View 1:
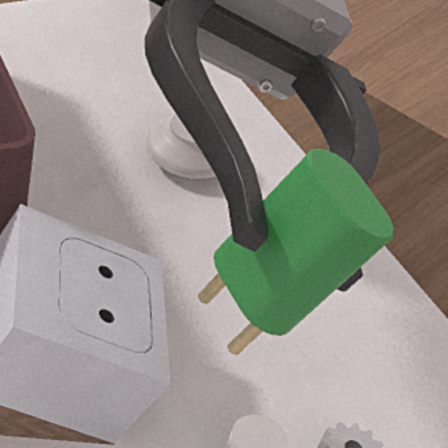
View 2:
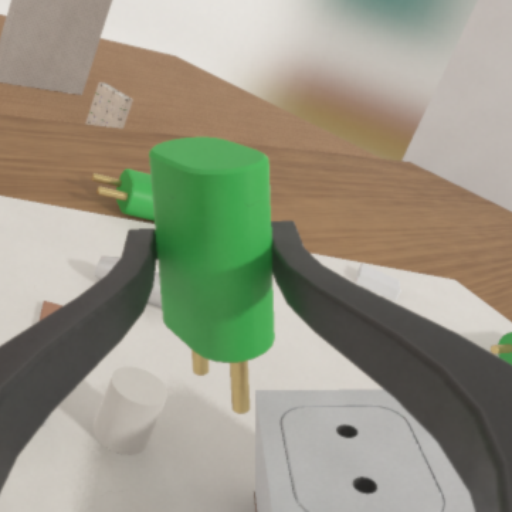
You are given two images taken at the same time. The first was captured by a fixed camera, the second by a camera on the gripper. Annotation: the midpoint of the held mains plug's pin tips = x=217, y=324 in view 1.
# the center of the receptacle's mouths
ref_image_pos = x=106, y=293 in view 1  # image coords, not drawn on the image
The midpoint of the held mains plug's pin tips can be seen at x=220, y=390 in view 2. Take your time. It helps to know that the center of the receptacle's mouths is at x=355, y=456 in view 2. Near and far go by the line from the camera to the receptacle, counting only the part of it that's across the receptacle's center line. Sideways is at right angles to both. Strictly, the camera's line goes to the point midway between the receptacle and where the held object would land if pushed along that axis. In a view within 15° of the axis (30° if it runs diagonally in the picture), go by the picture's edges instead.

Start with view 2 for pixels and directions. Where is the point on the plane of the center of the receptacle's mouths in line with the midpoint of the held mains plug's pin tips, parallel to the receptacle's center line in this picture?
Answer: x=220, y=433
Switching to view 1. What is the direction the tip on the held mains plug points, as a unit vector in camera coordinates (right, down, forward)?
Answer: [-0.47, 0.61, 0.64]
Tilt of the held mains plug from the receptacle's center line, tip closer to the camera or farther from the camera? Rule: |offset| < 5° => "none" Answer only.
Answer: none
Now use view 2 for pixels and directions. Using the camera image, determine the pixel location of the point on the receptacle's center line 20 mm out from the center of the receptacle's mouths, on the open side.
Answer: x=358, y=382
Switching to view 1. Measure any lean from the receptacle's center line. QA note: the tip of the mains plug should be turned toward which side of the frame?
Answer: Right
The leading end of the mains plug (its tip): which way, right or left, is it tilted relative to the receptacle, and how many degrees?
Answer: Left, 2°
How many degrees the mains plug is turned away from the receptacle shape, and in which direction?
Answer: 29° counterclockwise
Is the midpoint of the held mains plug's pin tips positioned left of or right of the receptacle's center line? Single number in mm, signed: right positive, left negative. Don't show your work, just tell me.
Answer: 32
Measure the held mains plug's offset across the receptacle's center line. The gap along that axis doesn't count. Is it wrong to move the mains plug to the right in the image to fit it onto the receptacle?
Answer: Yes
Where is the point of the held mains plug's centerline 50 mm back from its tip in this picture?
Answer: x=325, y=218
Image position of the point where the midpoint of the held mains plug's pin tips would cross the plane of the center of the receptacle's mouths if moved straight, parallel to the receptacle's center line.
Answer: x=194, y=347
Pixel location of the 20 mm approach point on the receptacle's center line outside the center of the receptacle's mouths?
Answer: x=139, y=252
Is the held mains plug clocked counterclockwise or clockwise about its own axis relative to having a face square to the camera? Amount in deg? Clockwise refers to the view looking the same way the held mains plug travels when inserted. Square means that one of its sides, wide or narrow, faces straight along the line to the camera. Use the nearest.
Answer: Clockwise, 25°
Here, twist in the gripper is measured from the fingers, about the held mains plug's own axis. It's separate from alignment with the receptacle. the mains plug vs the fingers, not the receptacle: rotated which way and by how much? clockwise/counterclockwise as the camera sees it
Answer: counterclockwise, 29°
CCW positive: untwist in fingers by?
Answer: -29°
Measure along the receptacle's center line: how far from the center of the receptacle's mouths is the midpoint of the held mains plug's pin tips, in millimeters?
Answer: 12 mm
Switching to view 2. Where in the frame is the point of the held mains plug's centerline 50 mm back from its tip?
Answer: x=208, y=198
